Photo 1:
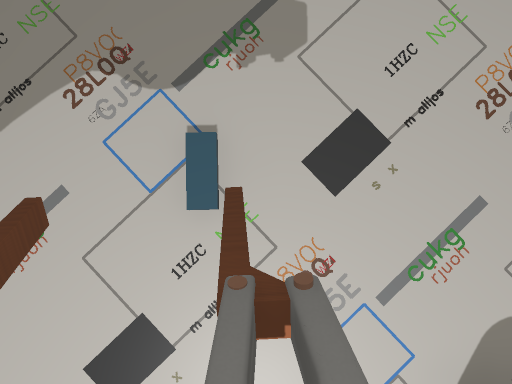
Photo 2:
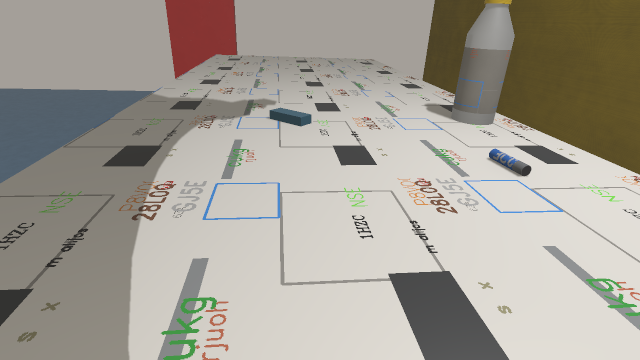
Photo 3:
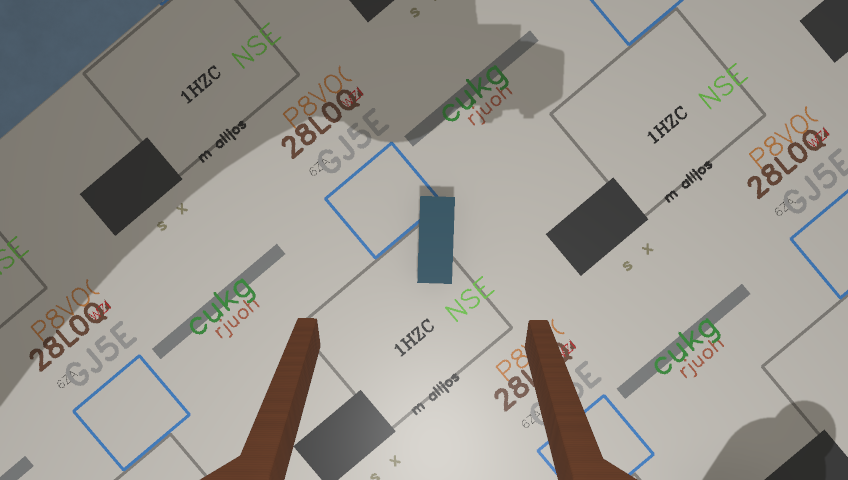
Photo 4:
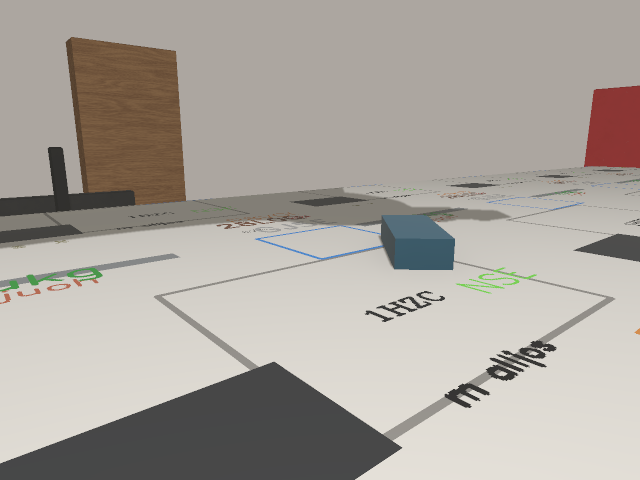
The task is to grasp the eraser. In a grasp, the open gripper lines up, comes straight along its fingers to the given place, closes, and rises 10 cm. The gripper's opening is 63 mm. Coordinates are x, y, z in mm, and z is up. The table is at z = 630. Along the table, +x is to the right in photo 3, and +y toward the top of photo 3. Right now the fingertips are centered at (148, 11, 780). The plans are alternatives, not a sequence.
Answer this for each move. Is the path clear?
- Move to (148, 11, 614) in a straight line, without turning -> No
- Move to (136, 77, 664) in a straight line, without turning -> Yes
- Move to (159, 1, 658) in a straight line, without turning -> Yes
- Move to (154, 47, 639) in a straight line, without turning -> Yes
